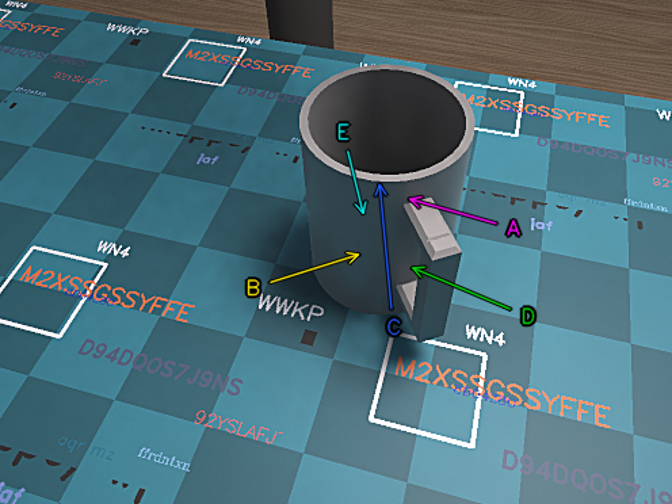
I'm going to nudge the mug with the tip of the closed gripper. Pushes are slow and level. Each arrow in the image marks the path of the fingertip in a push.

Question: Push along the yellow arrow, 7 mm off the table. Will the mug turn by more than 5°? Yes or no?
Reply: Yes
